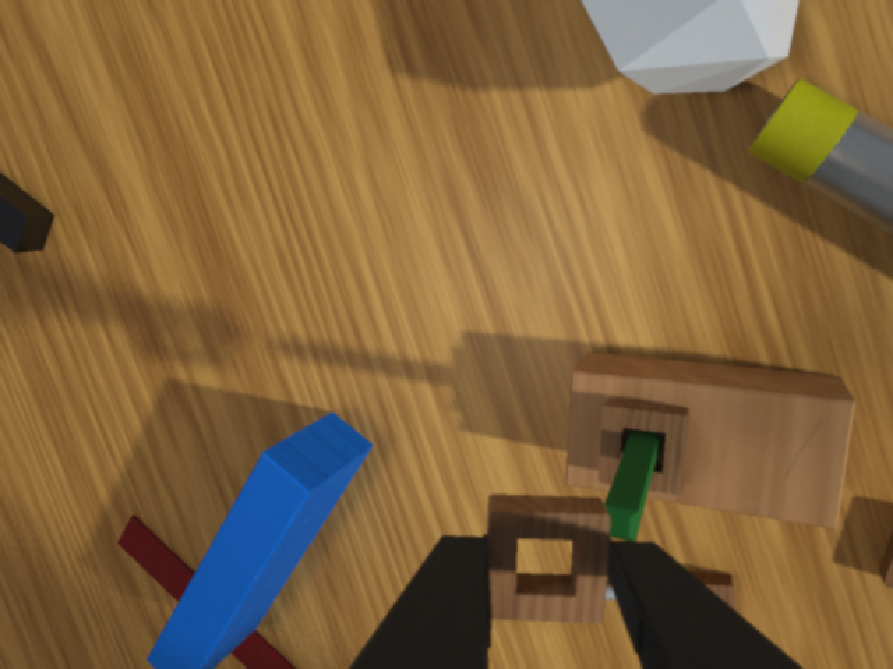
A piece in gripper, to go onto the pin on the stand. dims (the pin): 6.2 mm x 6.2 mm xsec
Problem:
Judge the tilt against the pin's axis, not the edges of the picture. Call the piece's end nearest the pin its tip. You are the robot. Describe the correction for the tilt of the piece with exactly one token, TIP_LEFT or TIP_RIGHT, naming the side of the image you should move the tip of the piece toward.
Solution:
TIP_RIGHT
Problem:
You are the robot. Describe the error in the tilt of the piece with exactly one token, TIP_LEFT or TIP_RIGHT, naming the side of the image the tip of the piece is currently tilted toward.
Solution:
TIP_LEFT
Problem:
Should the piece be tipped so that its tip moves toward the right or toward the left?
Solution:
Its tip should move toward the right.
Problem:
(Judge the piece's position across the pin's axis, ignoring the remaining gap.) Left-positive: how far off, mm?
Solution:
10.6 mm
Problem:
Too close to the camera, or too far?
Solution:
Too far.
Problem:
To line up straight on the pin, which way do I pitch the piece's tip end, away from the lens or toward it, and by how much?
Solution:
Toward the lens, 6°
